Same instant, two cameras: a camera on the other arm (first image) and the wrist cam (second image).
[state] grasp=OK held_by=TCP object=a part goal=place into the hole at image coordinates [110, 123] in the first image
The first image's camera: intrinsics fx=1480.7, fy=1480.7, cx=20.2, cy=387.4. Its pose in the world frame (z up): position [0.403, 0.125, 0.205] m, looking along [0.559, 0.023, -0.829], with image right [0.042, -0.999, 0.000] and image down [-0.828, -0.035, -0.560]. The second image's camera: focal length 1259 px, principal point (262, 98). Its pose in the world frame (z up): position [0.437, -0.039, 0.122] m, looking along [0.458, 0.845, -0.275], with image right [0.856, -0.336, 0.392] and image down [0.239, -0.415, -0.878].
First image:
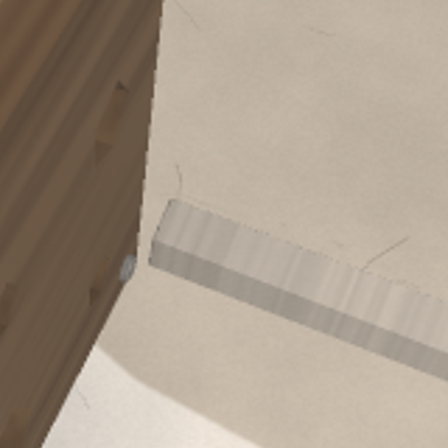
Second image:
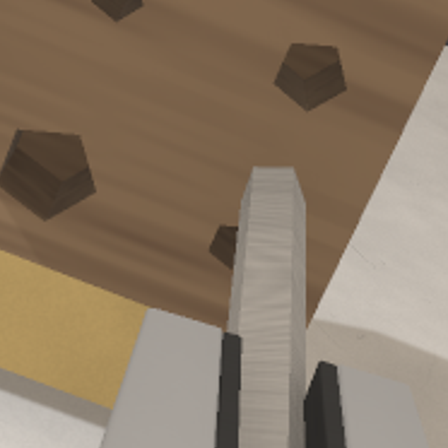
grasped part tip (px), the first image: (161, 228)
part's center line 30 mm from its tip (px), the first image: (385, 314)
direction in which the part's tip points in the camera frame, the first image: [-0.91, -0.37, 0.17]
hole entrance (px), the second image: (311, 75)
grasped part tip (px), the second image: (273, 191)
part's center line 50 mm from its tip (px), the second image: (262, 382)
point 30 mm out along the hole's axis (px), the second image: (318, 141)
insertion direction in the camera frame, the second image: [0.00, -0.30, 0.95]
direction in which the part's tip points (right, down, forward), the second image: [0.03, -0.35, 0.93]
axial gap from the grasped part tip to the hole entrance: 7.6 mm
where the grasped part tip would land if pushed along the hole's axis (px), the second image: (273, 173)
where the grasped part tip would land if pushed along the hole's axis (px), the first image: (106, 209)
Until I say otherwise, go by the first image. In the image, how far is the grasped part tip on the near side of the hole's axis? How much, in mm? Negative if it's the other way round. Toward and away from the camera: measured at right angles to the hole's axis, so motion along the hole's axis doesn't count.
-13.2
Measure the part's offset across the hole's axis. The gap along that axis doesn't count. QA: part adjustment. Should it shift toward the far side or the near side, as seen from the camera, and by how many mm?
Near side, 13.2 mm
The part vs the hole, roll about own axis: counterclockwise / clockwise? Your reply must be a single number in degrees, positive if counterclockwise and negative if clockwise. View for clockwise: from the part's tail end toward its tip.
5
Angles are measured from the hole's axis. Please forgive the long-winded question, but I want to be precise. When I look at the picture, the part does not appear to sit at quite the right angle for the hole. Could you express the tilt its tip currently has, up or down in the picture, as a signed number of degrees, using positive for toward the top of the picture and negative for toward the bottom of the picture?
+3°
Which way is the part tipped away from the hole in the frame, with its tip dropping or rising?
rising
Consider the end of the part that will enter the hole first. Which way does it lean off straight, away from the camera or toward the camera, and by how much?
Toward the camera, 3°
